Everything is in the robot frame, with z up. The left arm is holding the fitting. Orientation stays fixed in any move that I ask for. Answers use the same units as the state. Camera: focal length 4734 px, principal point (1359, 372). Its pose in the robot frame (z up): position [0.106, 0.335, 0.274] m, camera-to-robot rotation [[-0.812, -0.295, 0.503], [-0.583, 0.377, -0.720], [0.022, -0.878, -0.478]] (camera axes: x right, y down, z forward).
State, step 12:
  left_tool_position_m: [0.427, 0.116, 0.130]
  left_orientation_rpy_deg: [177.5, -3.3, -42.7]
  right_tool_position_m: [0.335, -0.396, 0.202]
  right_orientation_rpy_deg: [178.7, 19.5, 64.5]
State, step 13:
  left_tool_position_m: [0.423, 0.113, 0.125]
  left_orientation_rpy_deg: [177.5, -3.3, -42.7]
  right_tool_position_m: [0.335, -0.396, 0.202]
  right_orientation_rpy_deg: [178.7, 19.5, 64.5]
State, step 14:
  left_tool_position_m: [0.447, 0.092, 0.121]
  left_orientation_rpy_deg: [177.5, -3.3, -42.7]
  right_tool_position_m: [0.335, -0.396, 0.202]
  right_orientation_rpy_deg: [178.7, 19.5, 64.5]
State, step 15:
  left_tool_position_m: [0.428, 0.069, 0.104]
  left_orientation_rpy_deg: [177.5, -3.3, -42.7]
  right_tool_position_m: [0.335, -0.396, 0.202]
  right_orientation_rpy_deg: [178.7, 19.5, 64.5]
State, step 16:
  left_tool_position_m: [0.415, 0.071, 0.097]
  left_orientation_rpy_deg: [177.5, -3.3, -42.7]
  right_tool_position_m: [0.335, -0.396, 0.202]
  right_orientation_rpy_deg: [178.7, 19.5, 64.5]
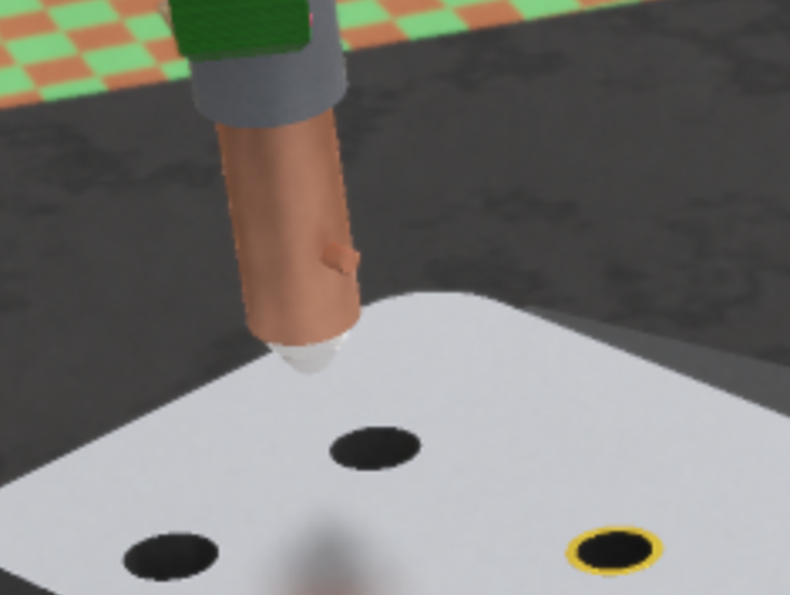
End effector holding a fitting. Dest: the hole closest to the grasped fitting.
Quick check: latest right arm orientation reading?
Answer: [178.7, 19.5, 64.5]
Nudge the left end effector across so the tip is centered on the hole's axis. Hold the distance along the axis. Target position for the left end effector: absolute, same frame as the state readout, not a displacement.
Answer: [0.411, 0.068, 0.097]
